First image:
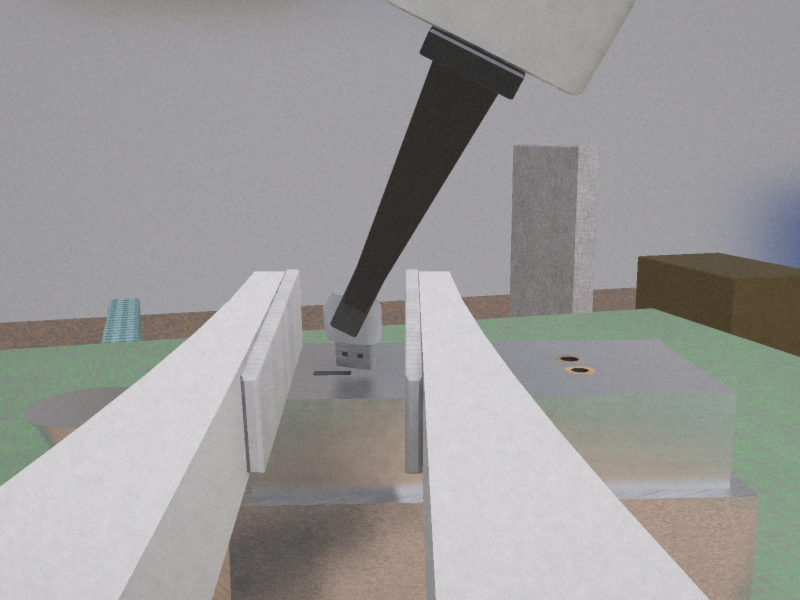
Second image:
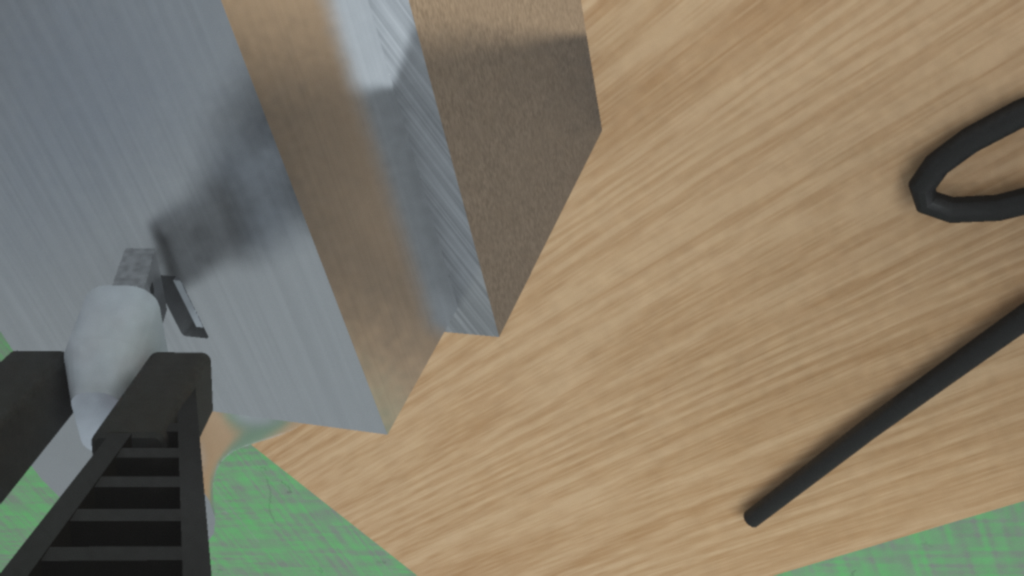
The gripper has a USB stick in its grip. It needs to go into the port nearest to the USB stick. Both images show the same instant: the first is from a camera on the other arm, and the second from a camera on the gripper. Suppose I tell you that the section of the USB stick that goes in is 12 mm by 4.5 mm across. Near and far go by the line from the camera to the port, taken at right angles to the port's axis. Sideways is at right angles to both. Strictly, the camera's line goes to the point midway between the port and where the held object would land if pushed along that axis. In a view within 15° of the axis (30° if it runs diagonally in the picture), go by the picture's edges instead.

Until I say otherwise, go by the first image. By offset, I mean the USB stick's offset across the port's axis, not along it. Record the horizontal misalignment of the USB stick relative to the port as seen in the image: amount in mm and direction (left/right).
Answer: 7.7 mm right

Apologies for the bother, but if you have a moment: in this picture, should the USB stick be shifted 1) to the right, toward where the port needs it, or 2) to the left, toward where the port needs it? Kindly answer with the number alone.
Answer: 2

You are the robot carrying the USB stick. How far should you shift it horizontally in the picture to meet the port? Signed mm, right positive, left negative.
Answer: -7.7 mm

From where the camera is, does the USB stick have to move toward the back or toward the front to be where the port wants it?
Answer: front

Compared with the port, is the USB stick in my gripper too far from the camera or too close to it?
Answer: It's too far from the camera.

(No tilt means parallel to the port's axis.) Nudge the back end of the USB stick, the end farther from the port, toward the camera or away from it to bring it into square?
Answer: Away from it

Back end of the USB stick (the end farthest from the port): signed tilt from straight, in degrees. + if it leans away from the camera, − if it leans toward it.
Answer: -22°

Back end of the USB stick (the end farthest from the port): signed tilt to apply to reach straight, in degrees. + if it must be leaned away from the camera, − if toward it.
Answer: 22°

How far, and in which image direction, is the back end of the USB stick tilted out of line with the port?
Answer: 2° to the left

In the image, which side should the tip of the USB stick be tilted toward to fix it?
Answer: Left

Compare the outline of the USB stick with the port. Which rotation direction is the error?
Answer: Clockwise
